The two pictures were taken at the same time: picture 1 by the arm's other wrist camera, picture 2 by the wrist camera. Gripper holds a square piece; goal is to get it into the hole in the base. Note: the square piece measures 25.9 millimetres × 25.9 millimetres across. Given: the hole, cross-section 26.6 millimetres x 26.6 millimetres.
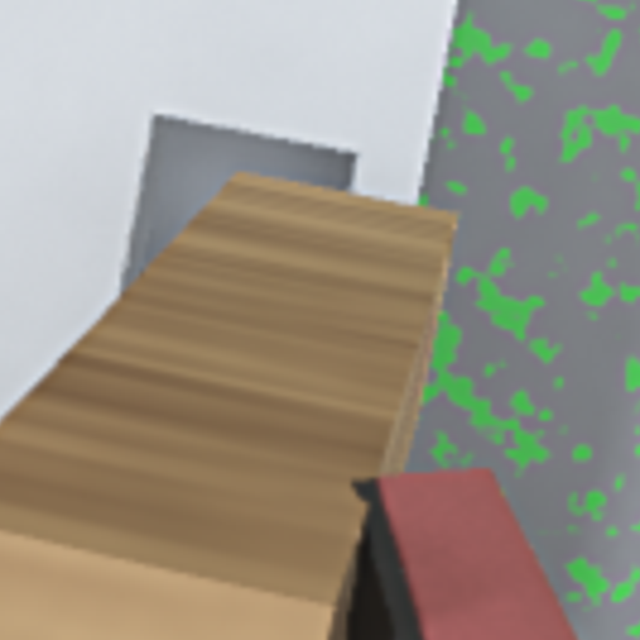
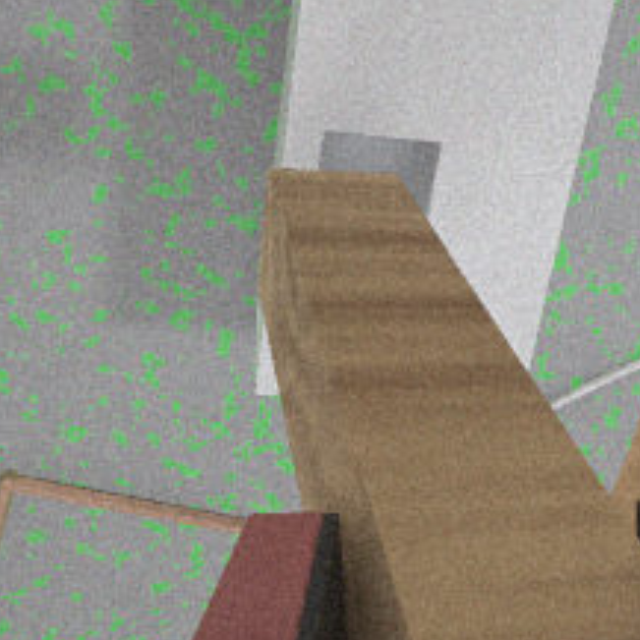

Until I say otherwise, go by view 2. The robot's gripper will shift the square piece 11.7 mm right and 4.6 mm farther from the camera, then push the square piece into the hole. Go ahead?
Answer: Not yet. Swing the square piece's back end 6° left, pivoting on its tip. Then make that move, and push it straight in.
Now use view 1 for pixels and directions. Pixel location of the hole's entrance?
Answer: (237, 234)
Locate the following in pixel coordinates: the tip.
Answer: (328, 299)
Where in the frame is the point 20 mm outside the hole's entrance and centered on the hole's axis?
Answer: (226, 265)
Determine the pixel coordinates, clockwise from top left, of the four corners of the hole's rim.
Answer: (154, 114), (360, 154), (319, 353), (117, 312)
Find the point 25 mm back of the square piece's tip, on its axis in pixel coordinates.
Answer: (298, 355)
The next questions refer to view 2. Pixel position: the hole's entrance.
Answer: (374, 191)
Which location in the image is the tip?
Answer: (327, 230)
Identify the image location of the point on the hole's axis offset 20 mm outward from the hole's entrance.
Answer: (384, 228)
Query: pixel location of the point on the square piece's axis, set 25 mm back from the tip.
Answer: (349, 286)
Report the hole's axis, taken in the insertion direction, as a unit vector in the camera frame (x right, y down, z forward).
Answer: [-0.15, -0.37, 0.91]
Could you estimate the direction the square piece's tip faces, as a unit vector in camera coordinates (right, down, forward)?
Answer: [-0.24, -0.34, 0.91]
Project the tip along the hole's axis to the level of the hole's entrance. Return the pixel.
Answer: (320, 184)
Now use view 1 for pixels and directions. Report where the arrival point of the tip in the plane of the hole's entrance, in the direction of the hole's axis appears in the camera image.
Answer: (333, 257)
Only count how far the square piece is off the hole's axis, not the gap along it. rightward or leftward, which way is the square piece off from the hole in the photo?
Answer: rightward
